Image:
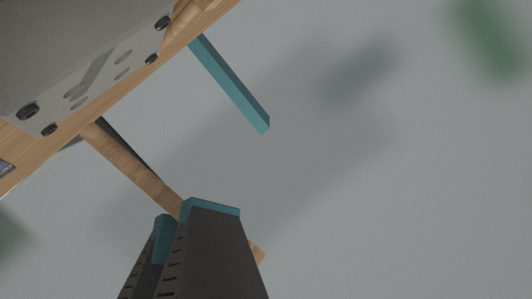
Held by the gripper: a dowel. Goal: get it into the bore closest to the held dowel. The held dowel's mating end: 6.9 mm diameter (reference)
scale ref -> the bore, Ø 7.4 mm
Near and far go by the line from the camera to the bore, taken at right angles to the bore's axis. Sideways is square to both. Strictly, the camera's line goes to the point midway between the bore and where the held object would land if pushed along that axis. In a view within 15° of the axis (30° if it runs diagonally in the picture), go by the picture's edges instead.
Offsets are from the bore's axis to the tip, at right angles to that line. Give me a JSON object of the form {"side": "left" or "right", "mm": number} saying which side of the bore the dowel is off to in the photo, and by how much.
{"side": "left", "mm": 4}

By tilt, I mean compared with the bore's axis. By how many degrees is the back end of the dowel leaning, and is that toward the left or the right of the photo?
5°, toward the right.

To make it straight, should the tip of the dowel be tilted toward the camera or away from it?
The tip should be tilted 14° toward the camera.

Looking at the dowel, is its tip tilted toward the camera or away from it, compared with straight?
away

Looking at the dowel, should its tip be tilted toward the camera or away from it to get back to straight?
toward
